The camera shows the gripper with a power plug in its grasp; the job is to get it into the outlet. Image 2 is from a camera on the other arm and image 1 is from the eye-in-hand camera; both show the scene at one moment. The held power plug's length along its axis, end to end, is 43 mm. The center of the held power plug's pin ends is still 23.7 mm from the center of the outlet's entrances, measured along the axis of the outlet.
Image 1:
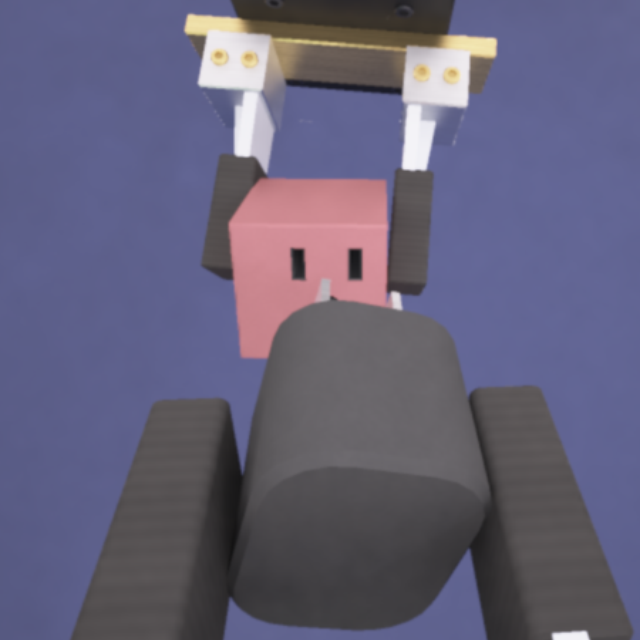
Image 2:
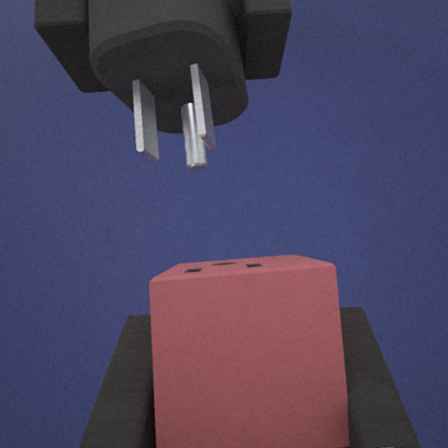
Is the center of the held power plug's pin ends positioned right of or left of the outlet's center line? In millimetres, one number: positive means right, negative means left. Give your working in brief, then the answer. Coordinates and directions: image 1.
Tip at (349, 319), outlet at (327, 285)
Gap along the axis ≈ 23.7 mm
Pushed straight in, it lands at (354, 262)
Its miss has a component of 24.2 px right
Scale that way ≈ 4.46 px/mm
Offset = 24.2 / 4.46 = 5.4 mm
So: 5.4

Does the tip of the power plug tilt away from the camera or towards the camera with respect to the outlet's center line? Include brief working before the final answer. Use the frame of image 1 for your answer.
If it were straight, the power plug would be seen about 32° from end-on
It's seen about 42° from end-on
Its rear end leans 42 - 32 = 10° away from the camera, so its tip points towards the camera
So: towards

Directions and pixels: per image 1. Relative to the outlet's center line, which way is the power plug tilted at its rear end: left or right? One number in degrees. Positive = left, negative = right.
-5

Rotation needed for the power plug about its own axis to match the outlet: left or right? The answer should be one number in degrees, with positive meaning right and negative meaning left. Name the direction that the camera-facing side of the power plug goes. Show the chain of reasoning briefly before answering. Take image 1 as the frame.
Across its tip, its midline runs from (311, 312) to (386, 325)
Matched to the outlet, that would run from (310, 320) to (387, 317)
So it's rolled about 16° right
So: -16

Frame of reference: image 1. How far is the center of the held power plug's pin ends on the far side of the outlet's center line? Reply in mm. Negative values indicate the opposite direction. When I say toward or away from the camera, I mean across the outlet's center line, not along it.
-6.5

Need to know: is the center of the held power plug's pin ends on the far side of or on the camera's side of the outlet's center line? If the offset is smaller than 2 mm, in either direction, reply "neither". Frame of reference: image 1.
camera's side
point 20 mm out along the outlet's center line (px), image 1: (318, 334)
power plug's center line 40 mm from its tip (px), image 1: (353, 536)
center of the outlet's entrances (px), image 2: (224, 265)
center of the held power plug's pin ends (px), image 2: (187, 159)
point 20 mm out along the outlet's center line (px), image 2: (218, 179)
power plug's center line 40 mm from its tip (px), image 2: (172, 10)
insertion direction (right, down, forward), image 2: [0.07, 0.99, -0.09]
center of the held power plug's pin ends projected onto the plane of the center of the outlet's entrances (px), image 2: (193, 270)

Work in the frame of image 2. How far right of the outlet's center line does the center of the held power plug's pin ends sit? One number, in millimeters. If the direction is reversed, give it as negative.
-6.6

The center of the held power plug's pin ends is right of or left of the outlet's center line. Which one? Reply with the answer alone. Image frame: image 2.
left

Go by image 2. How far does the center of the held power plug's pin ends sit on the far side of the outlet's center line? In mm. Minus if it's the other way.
-5.3

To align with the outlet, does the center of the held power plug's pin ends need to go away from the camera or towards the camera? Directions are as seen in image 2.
away
